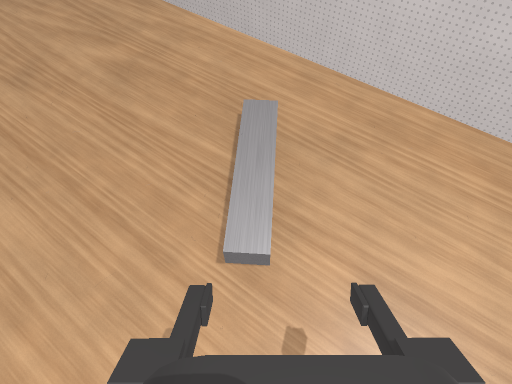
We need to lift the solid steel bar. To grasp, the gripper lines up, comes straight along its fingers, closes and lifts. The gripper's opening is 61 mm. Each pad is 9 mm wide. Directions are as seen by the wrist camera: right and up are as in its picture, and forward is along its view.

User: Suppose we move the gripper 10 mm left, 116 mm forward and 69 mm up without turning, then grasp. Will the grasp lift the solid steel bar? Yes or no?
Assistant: Yes

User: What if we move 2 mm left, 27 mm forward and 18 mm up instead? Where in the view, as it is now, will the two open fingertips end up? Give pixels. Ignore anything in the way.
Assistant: (215, 242) and (331, 241)

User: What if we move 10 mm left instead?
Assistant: (189, 292) and (327, 291)

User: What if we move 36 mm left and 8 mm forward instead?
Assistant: (137, 287) and (268, 286)

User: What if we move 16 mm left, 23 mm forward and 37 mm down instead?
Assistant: (187, 350) and (306, 350)
